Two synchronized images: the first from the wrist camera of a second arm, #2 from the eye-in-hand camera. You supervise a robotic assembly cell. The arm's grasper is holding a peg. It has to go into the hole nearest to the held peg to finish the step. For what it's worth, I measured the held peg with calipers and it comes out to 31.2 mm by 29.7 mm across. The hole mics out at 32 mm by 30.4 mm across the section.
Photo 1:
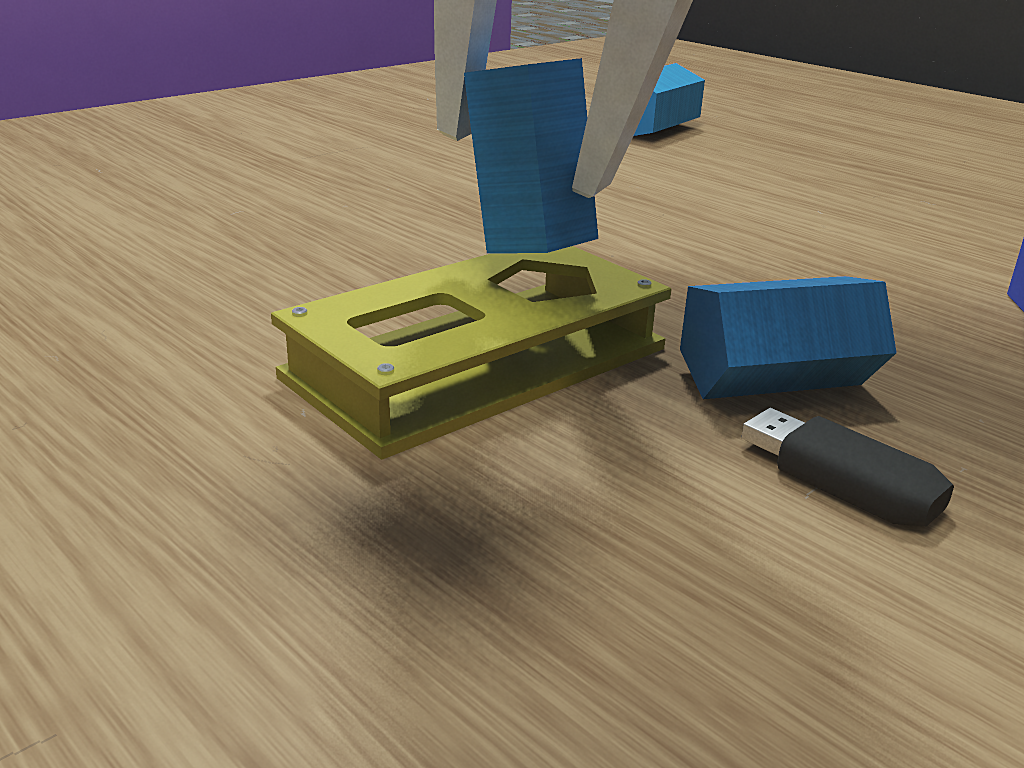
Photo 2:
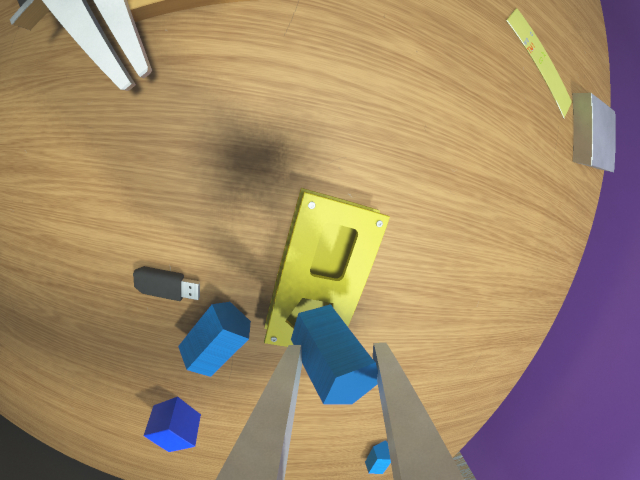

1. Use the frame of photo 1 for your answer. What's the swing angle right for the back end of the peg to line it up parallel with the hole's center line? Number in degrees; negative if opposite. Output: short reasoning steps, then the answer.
Tip at [540, 243]
30 mm back along its center line: [528, 134]
If it were straight, that would be at [546, 136]
The difference has a component of 17.9 px left
At about 3.72 px/mm, that's 17.9 / 3.72 = 4.8 mm
Its back end leans asin(4.8 / 30) = 9° that way, so its tip points right
So: 9
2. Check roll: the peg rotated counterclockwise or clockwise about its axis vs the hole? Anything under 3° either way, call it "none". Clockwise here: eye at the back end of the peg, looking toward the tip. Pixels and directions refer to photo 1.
Counterclockwise
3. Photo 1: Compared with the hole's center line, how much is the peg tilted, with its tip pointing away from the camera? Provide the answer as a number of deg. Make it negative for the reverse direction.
-11
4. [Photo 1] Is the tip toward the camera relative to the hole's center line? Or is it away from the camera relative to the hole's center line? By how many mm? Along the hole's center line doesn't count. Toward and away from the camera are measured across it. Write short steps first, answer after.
Photo 1: tip at [540, 243], hole at [545, 279]
Photo 2: tip at [315, 326], hole at [312, 318]
Let g be the gap along the axis, d the offset away from photo 1's camera, and s the offset to the right in photo 1
s ≈ -1.8 mm
In photo 1 it looks 10.0 mm out along the axis: 0.92 g + 0.38 d = 10.0
In photo 2 it looks 4.7 mm out along the axis: 0.59 g + 0.76 d + 0.28 s = 4.7
Solving: g = 11.8 mm, d = -2.3 mm
So: 2.3 mm toward
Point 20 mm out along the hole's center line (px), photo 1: [548, 212]
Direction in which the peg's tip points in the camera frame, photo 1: [0.12, 0.95, 0.29]
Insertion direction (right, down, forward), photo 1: [-0.04, 0.88, 0.48]
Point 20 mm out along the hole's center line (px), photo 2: [316, 338]
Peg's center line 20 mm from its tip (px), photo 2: [329, 348]
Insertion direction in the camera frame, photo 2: [-0.16, -0.31, 0.94]
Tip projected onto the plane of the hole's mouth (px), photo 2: [312, 315]
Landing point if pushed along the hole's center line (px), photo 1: [538, 282]
